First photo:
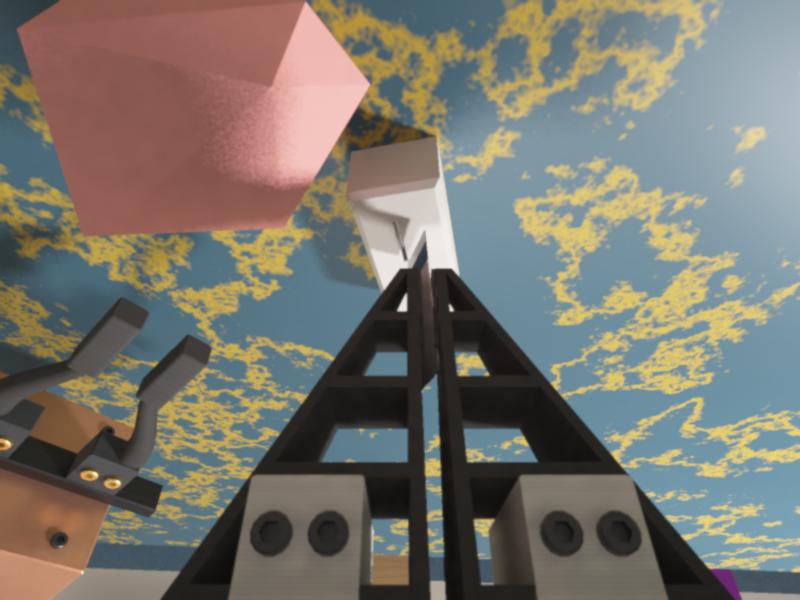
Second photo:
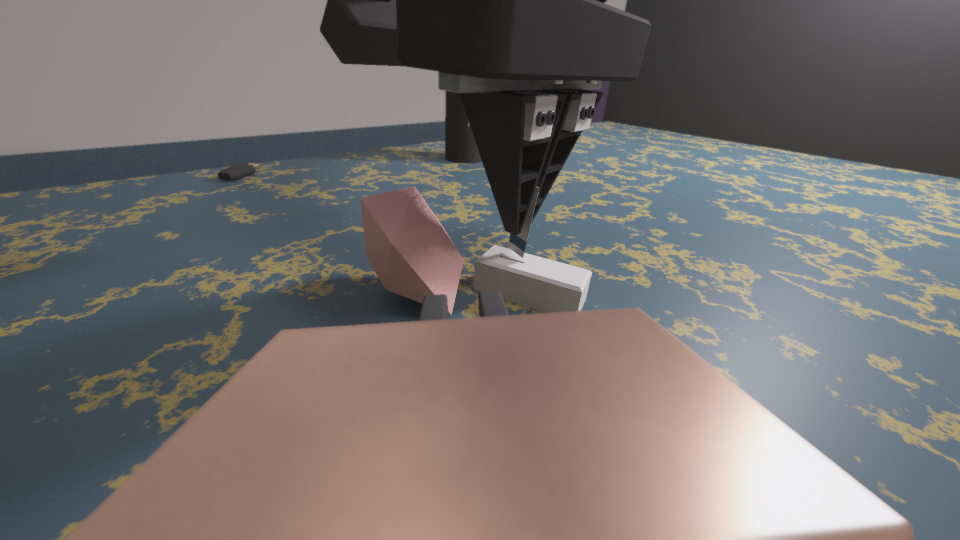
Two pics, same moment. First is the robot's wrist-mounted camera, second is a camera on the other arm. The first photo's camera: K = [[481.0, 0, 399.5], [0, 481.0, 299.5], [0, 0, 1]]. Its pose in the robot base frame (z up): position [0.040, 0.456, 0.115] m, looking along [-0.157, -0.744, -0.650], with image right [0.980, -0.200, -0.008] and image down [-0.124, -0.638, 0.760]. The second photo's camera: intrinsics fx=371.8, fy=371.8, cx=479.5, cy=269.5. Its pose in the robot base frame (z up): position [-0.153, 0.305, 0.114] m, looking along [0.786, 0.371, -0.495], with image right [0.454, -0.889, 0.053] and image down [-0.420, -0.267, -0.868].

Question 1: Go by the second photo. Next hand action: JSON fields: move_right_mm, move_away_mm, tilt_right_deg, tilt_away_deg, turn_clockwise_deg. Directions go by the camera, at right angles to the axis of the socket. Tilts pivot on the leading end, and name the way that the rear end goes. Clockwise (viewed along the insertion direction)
{"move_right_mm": -1.6, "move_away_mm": -3.9, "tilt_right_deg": -5, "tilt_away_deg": 0, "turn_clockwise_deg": -29}

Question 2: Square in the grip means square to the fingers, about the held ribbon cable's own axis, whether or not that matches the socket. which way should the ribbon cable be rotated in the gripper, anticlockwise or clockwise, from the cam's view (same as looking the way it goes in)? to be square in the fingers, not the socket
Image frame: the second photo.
anticlockwise

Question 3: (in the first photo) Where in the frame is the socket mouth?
(400, 242)

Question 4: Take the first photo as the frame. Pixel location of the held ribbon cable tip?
(416, 247)

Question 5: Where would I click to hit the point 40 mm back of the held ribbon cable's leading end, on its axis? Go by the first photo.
(428, 383)

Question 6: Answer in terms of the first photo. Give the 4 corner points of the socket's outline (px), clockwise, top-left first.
(392, 222), (397, 222), (407, 260), (403, 261)

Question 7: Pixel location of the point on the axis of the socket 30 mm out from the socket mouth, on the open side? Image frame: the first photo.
(399, 330)

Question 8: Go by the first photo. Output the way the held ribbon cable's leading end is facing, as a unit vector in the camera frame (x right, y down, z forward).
[-0.05, -0.81, 0.59]

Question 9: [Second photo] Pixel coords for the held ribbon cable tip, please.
(515, 252)

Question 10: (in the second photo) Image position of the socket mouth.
(511, 259)

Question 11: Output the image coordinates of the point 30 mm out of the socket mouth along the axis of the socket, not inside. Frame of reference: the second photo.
(517, 208)

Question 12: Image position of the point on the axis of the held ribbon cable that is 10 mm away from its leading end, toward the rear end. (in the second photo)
(518, 236)

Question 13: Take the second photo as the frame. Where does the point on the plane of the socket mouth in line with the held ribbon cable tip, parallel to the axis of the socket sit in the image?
(514, 256)

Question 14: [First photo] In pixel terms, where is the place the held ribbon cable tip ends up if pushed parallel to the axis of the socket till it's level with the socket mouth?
(416, 241)

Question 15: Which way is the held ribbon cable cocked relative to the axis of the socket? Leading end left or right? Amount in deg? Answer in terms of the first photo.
left, 3°

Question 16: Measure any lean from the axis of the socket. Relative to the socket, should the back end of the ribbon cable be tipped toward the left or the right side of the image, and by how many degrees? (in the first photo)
Toward the left side, 3 degrees
